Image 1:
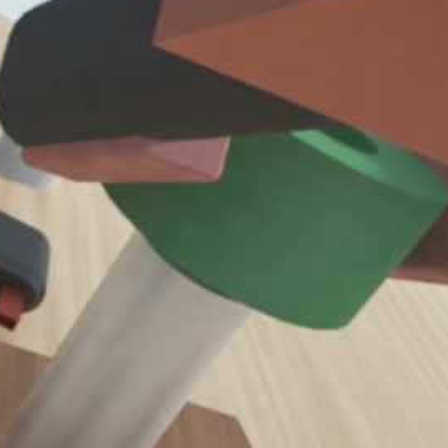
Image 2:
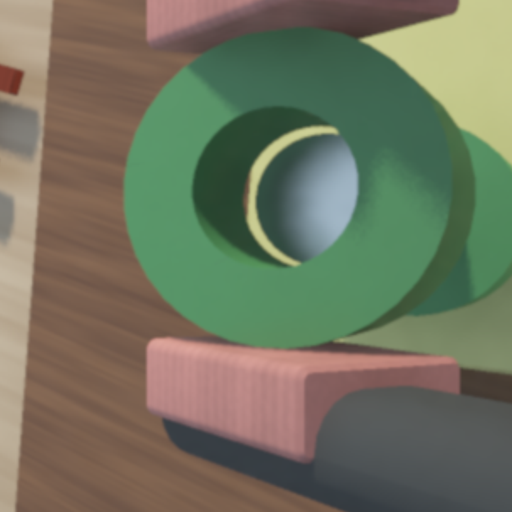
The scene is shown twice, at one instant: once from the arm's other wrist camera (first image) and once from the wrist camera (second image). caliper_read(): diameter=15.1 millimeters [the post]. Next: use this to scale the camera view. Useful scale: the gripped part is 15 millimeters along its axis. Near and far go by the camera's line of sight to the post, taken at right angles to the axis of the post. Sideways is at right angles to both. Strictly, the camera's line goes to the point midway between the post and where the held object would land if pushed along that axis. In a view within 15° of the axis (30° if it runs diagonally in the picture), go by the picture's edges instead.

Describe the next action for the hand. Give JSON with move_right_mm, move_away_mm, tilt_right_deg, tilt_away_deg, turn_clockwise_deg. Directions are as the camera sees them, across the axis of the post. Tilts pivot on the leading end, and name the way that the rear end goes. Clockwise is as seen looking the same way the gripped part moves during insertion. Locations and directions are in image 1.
{"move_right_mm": -0.1, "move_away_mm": 0.2, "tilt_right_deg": 0, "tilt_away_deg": 0, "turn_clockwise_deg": 0}
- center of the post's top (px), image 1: [201, 257]
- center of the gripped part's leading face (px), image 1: [221, 232]
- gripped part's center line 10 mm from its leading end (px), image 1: [276, 154]
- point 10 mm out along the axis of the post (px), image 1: [254, 181]
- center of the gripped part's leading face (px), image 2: [315, 197]
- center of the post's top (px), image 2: [322, 199]
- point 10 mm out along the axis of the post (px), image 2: [295, 194]
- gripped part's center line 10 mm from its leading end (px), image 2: [287, 191]
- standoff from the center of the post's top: 4 mm
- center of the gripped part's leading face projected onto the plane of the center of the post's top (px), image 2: [324, 199]
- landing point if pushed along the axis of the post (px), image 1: [202, 258]
